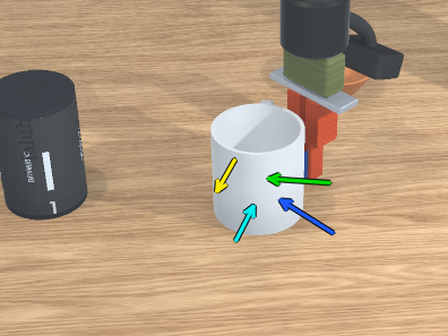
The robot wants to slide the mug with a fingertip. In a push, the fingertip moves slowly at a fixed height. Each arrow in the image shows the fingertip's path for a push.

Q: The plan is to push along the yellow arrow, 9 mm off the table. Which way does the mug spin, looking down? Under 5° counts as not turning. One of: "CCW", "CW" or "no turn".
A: CCW
